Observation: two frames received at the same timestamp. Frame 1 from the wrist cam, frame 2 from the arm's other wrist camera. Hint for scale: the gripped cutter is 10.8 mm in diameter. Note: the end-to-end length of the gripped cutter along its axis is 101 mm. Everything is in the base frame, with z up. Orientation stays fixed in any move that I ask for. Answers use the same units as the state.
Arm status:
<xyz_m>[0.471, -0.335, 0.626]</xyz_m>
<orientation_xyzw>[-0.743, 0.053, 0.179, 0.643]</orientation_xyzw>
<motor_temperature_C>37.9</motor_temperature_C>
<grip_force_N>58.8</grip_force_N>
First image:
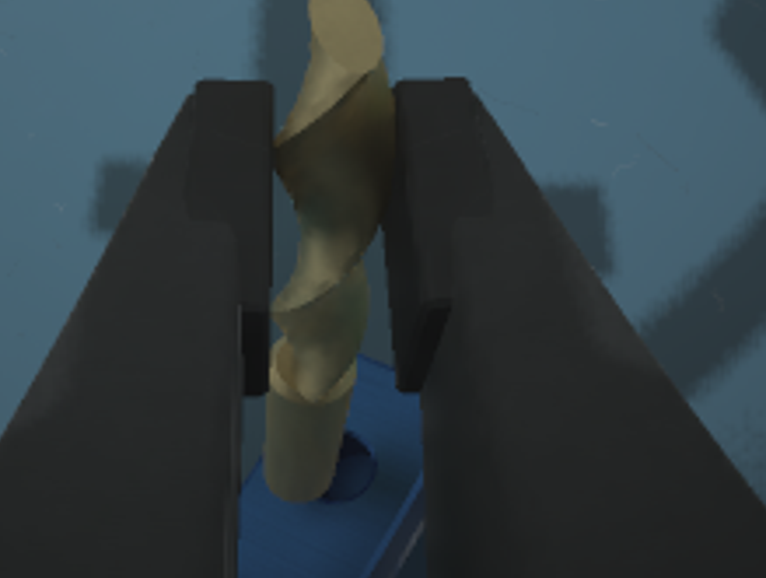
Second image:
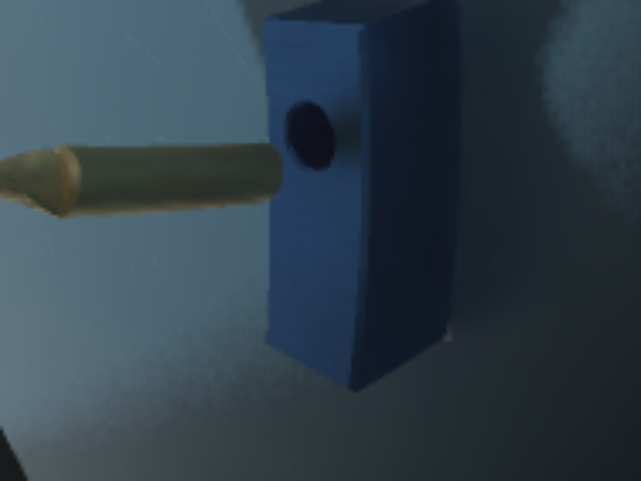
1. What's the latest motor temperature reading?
37.9 C

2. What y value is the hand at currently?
-0.335

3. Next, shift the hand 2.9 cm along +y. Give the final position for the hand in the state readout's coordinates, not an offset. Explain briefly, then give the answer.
Now at [0.471, -0.335, 0.626]
Move by [0.000, 0.029, 0.000]
x: 0.471 + 0.000 = 0.471
y: -0.335 + 0.029 = -0.306
z: 0.626 + 0.000 = 0.626
Final answer: [0.471, -0.306, 0.626]
